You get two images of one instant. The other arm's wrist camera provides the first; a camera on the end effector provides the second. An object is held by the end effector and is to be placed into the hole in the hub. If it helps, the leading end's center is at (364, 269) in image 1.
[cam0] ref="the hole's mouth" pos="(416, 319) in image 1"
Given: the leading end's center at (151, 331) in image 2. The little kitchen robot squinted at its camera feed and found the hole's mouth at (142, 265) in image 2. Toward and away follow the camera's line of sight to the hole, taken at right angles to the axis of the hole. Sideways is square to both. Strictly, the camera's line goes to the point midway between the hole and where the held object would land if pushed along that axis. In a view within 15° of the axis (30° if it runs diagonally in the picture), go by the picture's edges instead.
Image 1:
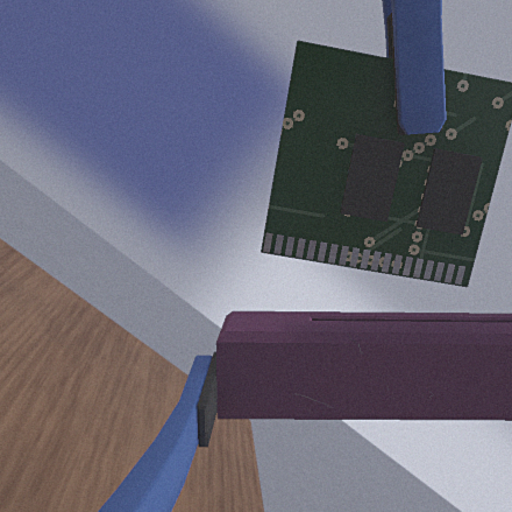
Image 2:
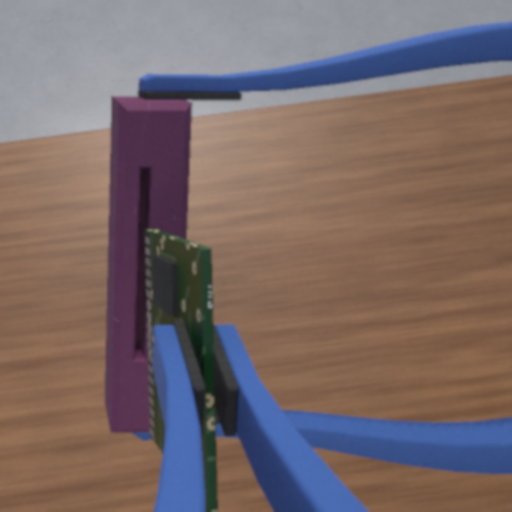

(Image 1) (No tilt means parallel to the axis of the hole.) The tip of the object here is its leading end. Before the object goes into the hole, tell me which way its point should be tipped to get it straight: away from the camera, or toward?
Toward
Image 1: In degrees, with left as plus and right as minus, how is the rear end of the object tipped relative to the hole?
-10°
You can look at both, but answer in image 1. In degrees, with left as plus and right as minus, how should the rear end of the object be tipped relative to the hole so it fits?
+10°
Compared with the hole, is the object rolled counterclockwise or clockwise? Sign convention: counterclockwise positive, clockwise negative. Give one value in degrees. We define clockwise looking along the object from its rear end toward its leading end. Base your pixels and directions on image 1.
1
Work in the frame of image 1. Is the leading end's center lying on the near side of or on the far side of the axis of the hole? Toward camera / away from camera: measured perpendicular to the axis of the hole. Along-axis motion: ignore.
Near side
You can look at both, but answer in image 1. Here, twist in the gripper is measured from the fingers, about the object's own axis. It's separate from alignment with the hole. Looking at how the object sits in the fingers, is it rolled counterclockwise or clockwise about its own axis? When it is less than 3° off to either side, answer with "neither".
neither
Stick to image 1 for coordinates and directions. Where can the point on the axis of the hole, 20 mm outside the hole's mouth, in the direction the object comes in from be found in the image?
(421, 214)
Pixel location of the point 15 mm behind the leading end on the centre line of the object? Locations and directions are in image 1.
(382, 190)
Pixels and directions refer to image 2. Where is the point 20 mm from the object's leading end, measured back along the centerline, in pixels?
(178, 356)
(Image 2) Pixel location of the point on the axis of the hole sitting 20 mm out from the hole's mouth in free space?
(158, 298)
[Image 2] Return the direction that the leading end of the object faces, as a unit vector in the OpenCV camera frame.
[-0.15, 0.00, 0.99]
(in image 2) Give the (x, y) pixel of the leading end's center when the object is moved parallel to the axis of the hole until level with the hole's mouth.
(144, 313)
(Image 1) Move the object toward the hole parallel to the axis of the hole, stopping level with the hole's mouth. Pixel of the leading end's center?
(363, 319)
